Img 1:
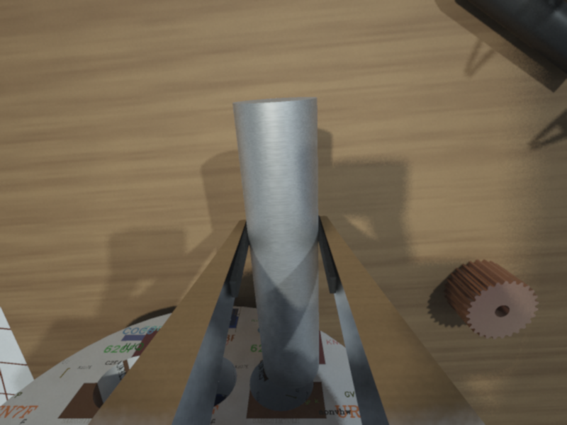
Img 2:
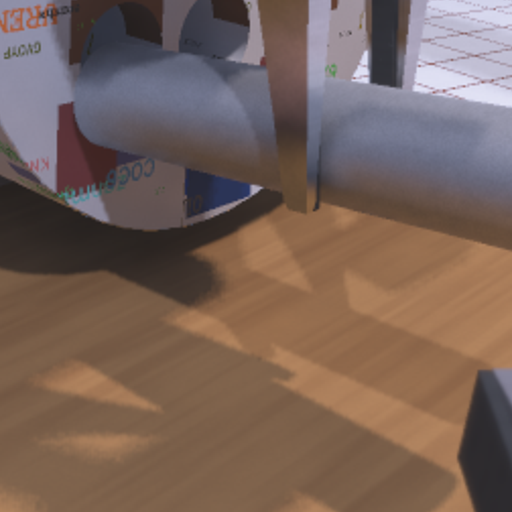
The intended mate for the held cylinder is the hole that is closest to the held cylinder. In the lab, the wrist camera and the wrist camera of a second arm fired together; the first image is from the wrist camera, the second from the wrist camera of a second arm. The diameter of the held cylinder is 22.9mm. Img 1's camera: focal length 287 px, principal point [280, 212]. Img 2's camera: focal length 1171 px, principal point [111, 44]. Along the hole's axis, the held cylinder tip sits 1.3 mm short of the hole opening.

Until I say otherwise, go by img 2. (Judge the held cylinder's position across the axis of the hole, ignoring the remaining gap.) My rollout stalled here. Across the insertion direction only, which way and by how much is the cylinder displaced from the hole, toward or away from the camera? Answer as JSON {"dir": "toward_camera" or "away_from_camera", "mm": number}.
{"dir": "toward_camera", "mm": 0.8}
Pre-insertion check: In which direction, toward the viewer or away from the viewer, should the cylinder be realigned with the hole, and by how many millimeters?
Away from the viewer, 0.8 mm
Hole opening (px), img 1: [281, 380]
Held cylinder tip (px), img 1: [291, 362]
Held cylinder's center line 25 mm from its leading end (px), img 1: [288, 316]
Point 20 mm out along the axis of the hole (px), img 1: [280, 338]
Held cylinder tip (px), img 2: [112, 94]
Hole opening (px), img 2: [122, 57]
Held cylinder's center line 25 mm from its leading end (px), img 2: [199, 112]
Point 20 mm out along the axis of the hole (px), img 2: [189, 79]
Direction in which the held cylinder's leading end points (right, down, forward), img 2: [-0.71, -0.12, 0.70]
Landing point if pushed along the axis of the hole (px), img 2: [108, 92]
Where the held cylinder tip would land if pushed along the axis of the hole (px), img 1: [291, 364]
